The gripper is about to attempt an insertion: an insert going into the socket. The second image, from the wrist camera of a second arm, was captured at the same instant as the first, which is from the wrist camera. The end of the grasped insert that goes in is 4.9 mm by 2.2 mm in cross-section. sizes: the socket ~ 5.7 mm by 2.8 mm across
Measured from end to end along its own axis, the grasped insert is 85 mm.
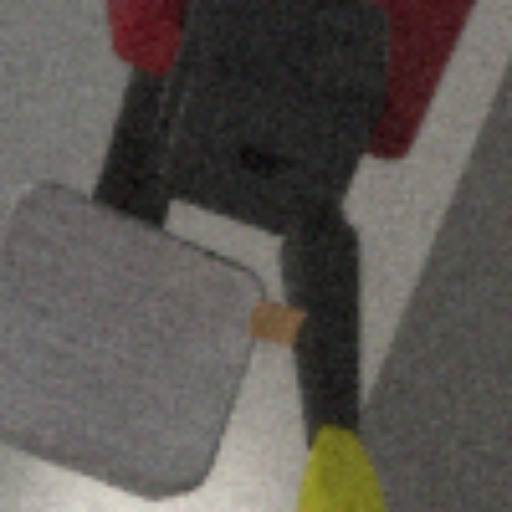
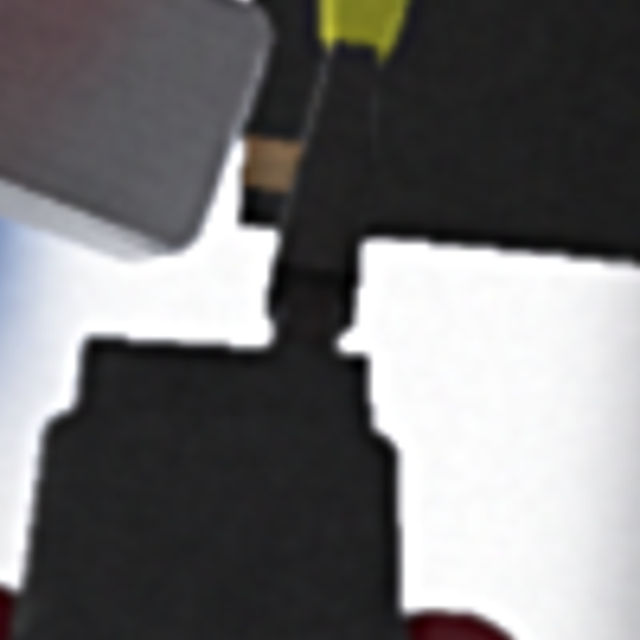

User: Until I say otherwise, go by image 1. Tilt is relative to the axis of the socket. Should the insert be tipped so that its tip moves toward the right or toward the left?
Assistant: Its tip should move toward the right.

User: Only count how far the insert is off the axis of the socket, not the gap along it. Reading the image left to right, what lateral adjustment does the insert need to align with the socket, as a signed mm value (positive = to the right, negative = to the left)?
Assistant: -5.4 mm

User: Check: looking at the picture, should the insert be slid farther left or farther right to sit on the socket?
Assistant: Farther left

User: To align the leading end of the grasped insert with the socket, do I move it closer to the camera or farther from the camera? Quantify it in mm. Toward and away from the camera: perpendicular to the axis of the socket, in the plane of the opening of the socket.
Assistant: 2.4 mm farther
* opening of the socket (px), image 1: (262, 163)
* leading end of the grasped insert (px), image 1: (316, 210)
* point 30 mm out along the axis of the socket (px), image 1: (238, 350)
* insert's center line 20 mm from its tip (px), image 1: (326, 347)
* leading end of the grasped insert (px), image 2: (302, 353)
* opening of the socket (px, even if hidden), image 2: (223, 427)
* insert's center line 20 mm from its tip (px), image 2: (336, 159)
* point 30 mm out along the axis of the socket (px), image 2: (242, 115)
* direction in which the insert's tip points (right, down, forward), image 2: [-0.10, 0.72, -0.68]
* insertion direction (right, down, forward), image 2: [0.00, 0.73, -0.68]
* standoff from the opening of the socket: 10.7 mm
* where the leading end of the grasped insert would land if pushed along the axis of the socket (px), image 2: (299, 475)
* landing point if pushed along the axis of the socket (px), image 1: (321, 149)
